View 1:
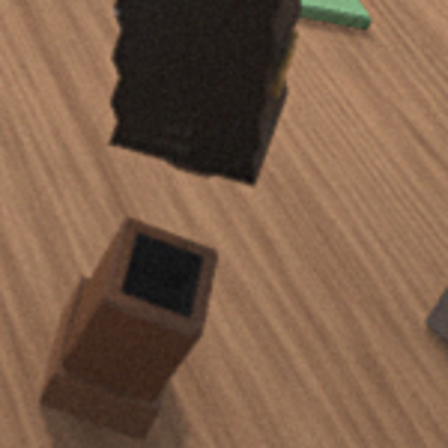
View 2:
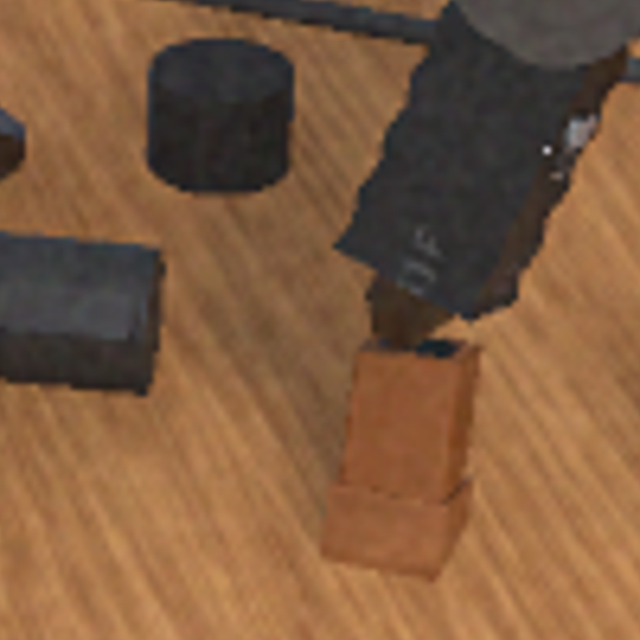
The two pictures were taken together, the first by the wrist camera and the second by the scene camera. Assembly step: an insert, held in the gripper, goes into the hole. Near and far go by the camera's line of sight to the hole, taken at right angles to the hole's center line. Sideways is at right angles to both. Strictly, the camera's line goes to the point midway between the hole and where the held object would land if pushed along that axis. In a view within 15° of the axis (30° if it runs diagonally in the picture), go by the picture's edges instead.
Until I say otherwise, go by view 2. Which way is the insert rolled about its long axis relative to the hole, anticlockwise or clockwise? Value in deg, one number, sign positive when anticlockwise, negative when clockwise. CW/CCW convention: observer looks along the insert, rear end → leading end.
-8
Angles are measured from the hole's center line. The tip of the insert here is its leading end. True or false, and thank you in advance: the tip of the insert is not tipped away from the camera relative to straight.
False
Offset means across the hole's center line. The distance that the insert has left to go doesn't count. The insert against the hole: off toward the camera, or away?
toward the camera
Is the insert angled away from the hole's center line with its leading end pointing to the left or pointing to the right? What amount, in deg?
left, 17 deg
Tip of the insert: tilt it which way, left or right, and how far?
17° to the right
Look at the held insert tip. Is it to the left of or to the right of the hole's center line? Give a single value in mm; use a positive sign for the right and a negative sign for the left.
-2.7
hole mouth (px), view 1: [163, 274]
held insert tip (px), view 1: [196, 161]
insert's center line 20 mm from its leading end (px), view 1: [208, 40]
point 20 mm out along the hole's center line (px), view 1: [230, 171]
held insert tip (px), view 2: [394, 339]
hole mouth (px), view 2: [420, 344]
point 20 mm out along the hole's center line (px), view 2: [443, 164]
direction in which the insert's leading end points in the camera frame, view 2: [-0.36, 0.86, 0.35]
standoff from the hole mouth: 3.5 mm
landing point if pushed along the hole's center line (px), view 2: [390, 371]
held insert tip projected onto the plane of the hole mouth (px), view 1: [186, 178]
